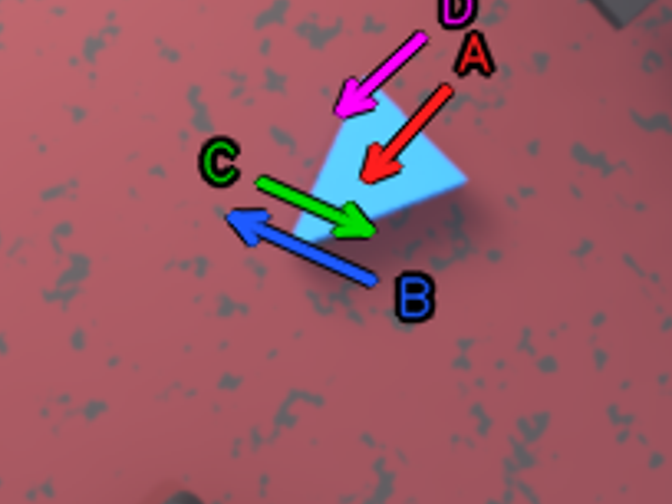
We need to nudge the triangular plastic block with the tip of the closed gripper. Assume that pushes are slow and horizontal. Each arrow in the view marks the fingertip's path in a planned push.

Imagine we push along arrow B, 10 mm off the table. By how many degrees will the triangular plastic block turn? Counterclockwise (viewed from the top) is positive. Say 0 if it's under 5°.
-27
